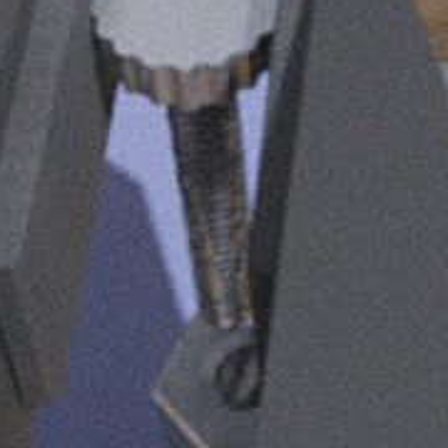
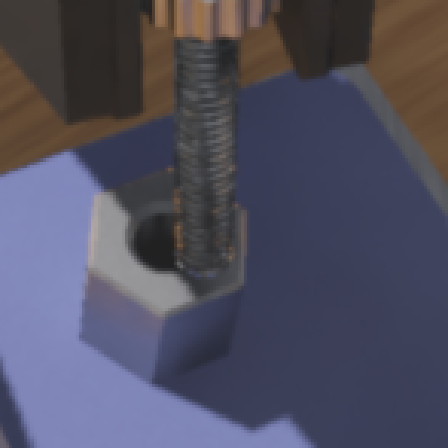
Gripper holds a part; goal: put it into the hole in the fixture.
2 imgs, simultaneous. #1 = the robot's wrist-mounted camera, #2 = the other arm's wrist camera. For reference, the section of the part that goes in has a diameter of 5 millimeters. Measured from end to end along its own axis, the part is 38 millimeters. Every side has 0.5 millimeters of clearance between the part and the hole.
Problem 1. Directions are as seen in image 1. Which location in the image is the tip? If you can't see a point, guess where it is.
(228, 304)
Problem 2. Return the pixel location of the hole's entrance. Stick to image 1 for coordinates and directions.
(250, 370)
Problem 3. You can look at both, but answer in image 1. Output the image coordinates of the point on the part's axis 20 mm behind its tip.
(209, 156)
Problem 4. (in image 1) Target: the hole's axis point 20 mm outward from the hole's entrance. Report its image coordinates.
(212, 211)
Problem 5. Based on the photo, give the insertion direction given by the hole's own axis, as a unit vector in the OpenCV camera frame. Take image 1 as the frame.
[-0.01, 0.71, 0.70]
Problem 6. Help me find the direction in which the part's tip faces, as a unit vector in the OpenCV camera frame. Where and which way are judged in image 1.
[-0.09, 0.66, 0.75]
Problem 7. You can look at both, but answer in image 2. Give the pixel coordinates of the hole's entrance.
(168, 237)
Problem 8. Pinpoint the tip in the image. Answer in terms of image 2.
(204, 253)
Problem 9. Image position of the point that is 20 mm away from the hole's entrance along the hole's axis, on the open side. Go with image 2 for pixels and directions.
(191, 97)
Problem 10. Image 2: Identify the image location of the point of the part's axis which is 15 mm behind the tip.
(205, 141)
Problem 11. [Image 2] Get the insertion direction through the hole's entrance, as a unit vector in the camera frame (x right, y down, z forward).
[-0.08, 0.68, 0.73]
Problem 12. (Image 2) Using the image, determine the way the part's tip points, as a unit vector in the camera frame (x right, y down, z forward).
[0.02, 0.72, 0.70]
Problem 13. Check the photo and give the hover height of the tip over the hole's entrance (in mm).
3.1
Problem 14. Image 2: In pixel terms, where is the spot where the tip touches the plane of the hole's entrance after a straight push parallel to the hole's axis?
(200, 273)
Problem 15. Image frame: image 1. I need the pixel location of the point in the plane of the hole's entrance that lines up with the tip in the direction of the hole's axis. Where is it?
(233, 327)
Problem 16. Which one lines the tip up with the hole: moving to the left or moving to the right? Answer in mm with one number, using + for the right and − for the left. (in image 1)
+0.5
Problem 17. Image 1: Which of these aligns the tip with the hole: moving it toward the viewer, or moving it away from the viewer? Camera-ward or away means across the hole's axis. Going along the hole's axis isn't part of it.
toward
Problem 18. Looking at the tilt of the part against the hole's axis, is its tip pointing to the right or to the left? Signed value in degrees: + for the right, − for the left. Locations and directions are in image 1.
-3
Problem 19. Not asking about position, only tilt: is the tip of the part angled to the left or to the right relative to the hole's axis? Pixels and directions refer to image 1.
left
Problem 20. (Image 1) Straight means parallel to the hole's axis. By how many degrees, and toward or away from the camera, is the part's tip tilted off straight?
5 degrees, away from the camera.
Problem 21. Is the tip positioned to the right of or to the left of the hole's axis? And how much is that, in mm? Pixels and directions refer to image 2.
3.2 mm right
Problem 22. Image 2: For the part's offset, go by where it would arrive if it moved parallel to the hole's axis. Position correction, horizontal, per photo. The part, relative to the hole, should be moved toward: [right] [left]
Left
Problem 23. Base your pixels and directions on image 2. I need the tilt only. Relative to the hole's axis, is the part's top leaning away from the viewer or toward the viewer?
away
